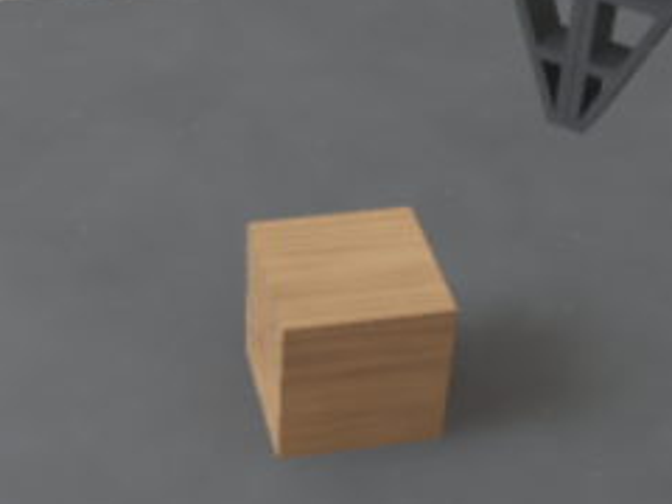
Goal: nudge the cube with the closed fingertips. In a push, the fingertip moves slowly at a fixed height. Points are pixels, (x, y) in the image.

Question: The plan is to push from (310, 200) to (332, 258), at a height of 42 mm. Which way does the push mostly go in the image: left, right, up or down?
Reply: down

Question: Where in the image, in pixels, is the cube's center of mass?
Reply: (344, 331)

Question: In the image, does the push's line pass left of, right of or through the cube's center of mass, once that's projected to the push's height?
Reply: Through it

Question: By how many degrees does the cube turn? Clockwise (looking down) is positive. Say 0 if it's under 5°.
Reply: 0
